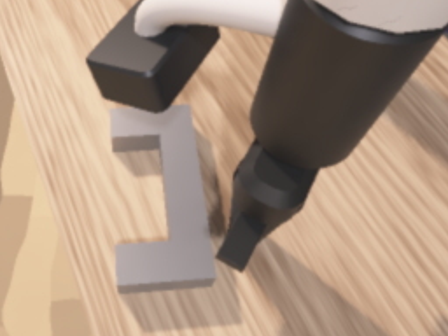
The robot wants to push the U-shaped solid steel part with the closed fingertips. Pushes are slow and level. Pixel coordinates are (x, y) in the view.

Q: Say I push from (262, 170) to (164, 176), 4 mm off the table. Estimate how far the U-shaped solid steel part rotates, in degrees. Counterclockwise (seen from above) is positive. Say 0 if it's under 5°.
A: 23
